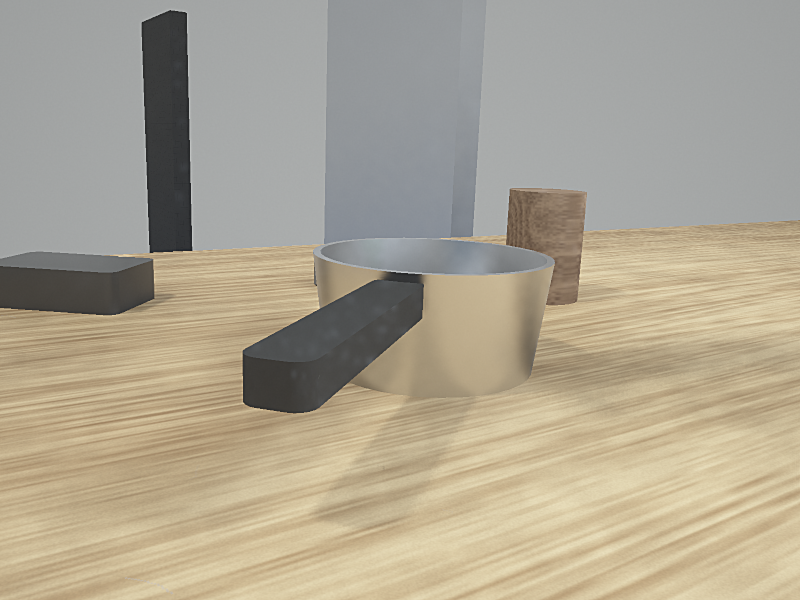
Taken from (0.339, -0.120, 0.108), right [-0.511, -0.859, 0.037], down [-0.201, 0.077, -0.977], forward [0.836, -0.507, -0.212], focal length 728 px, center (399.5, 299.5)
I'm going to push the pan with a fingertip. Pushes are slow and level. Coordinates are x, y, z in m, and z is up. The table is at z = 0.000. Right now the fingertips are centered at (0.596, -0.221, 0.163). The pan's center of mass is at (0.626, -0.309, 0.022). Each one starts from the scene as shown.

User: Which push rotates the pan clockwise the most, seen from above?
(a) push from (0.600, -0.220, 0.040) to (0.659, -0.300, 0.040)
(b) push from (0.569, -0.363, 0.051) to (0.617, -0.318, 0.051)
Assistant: (a)

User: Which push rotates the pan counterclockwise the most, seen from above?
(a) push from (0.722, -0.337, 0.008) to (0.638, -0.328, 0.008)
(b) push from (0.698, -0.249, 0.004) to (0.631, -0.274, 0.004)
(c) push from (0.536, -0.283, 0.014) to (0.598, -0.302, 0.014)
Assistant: (b)
